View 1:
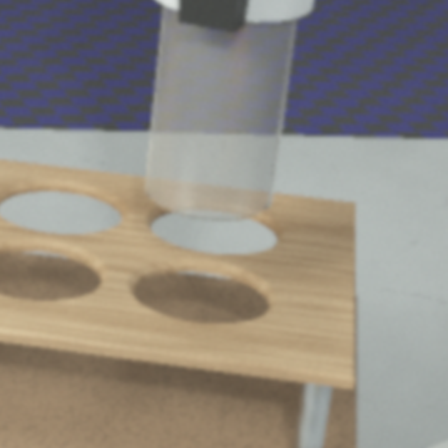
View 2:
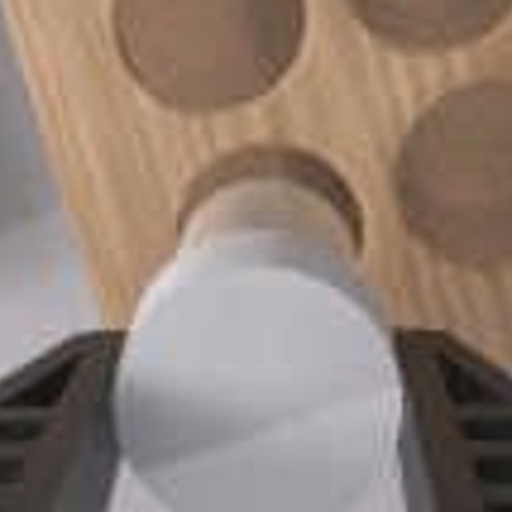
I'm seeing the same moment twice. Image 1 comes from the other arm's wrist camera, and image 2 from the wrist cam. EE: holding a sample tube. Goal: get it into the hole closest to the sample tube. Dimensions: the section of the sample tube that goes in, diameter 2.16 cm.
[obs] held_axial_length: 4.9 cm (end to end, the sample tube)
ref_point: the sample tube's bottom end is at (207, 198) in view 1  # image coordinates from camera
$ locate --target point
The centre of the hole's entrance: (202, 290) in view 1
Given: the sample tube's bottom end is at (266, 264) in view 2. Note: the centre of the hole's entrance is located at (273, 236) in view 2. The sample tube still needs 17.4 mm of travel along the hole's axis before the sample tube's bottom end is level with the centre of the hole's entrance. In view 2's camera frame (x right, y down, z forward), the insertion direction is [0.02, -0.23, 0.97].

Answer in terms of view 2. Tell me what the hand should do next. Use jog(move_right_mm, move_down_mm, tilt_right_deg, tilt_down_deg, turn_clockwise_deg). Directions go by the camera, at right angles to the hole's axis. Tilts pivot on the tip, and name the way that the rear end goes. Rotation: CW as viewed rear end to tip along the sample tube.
jog(0.6, 0.8, 0, 0, 0)

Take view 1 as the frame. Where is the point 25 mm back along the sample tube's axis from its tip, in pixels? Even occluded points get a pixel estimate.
(224, 58)

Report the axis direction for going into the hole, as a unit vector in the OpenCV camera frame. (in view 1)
[-0.06, 0.90, 0.44]

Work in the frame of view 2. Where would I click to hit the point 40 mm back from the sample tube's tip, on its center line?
(259, 373)

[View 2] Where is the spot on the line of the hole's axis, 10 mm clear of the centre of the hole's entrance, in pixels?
(272, 255)

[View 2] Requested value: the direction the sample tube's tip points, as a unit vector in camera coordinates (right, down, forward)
[0.02, -0.23, 0.97]

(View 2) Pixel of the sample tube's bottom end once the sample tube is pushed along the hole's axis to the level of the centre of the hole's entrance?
(269, 230)

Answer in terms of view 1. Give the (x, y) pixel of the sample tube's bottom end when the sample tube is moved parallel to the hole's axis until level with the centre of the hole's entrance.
(196, 290)
